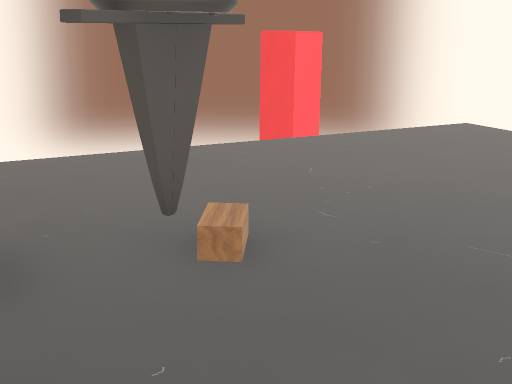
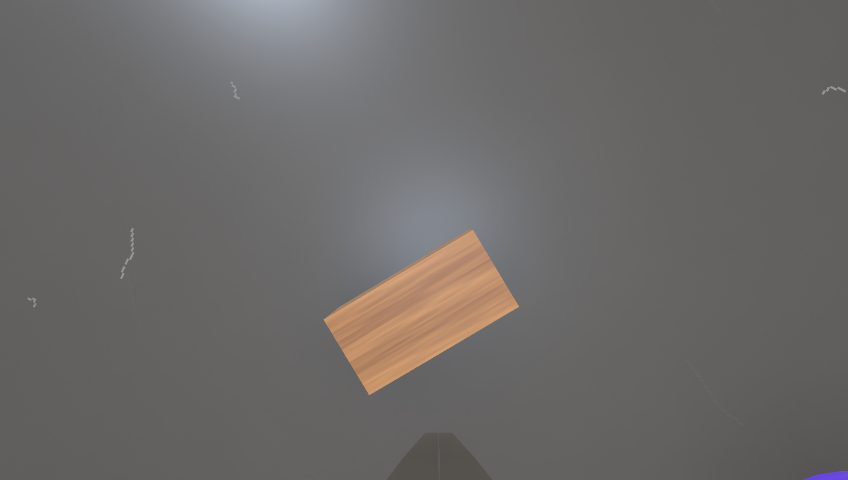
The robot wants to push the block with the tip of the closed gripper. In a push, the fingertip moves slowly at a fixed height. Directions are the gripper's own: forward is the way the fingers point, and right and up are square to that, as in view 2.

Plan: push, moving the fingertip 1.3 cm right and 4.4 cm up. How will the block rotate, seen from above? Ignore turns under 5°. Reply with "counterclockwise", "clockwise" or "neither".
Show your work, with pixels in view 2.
The push goes from [438, 438] to [485, 277].
In view 2, it goes mostly up.
The center of mass is at [421, 306].
The push's line passes right of the center of mass.
Pushing up, right of the center of mass, turns it counterclockwise.
Answer: counterclockwise
